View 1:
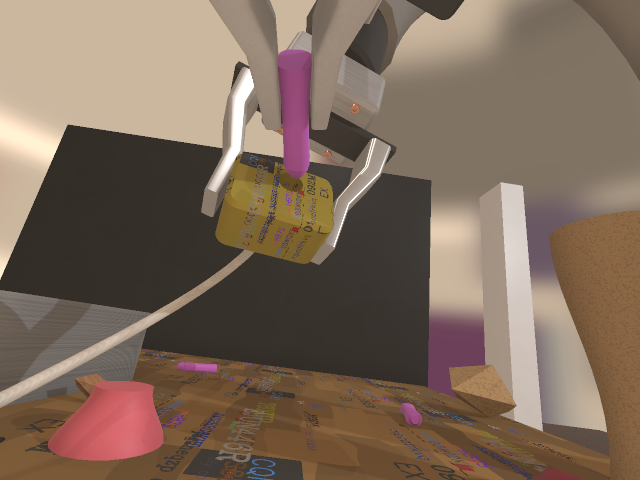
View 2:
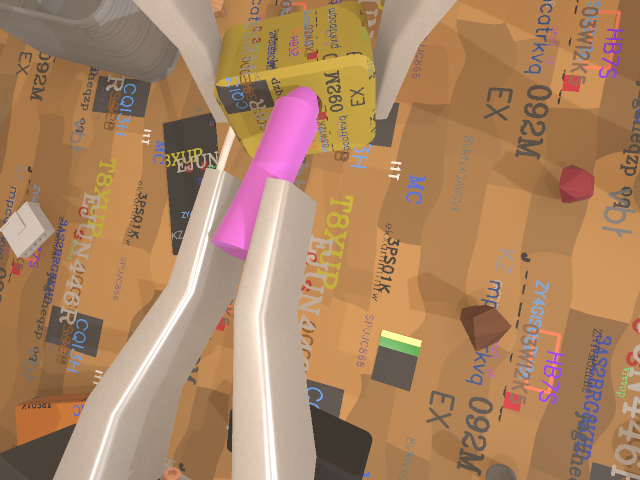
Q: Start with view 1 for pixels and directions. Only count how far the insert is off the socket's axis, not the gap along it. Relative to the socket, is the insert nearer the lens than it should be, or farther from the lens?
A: Farther
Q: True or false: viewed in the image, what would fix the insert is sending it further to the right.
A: False
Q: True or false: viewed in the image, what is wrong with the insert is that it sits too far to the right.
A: True
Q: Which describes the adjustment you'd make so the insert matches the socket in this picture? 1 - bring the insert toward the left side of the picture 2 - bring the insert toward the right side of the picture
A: 1
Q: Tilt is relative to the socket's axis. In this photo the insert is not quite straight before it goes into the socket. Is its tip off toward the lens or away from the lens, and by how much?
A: Away from the lens, 8.8°
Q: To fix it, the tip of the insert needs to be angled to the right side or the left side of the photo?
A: It needs to be angled to the left side.
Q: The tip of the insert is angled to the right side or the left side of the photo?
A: It is angled to the right side.
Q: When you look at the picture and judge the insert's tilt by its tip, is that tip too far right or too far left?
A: The tip is too far right.
